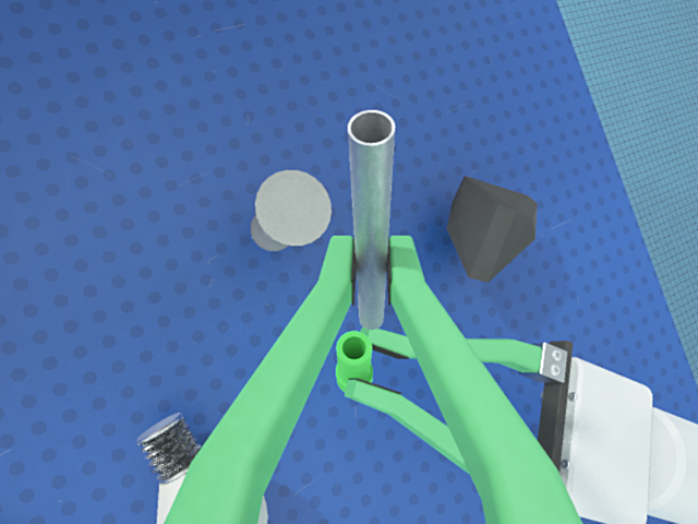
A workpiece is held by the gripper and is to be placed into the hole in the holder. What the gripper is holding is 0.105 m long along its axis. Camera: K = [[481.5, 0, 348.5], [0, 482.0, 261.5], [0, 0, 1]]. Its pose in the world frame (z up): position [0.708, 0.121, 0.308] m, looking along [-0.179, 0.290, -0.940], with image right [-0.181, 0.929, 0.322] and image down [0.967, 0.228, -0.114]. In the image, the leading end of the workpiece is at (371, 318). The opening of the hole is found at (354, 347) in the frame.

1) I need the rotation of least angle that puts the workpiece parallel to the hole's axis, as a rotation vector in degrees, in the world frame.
[-1, -2, -1]

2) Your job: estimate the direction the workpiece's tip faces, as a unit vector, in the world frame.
[0.29, 0.40, -0.87]

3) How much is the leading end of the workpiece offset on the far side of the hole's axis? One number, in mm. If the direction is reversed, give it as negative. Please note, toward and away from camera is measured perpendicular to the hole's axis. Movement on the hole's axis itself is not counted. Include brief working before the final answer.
Tip at (371, 318), hole at (354, 347)
Gap along the axis ≈ 19.3 mm
Pushed straight in, it lands at (370, 336)
Its miss has a component of 12.0 px to the far side
Scale that way ≈ 2.21 px/mm
Offset = 12.0 / 2.21 = 5.4 mm
=> 5.4

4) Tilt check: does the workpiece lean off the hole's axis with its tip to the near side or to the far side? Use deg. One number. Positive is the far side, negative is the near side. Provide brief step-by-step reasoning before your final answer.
Tip at (371, 318)
50 mm back along its center line: (371, 257)
If it were straight, that would be at (375, 253)
The difference has a component of 4.3 px to the near side
At about 2.8 px/mm, that's 4.3 / 2.8 = 1.5 mm
Its back end leans asin(1.5 / 50) = 2° that way, so its tip points to the far side
=> 2

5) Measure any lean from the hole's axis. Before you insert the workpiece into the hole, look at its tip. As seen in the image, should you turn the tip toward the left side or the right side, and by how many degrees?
The left side, 2 degrees

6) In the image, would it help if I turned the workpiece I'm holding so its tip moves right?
No

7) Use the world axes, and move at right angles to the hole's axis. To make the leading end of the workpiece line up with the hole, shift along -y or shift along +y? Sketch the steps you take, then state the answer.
Move right ≈ -6.7 mm, along [-0.15, 0.93, 0.35]
Move to the far side ≈ -5.5 mm, along [-0.93, -0.01, -0.36]
y: -6.7 × 0.93 + -5.5 × -0.01 = -6.2 mm
=> -y

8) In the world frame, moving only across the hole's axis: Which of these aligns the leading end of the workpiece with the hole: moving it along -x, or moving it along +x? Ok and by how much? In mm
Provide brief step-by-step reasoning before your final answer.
Move right ≈ -6.7 mm, along [-0.15, 0.93, 0.35]
Move to the far side ≈ -5.5 mm, along [-0.93, -0.01, -0.36]
x: -6.7 × -0.15 + -5.5 × -0.93 = 6.1 mm
=> +x, 6.1 mm

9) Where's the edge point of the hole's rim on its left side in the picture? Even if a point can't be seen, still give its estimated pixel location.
(342, 347)

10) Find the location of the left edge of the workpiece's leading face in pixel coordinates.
(359, 318)

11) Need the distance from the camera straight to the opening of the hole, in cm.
20.9 cm

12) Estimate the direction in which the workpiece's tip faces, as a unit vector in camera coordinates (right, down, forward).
[0.04, 0.47, 0.88]

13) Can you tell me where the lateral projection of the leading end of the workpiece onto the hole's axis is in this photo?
(354, 330)
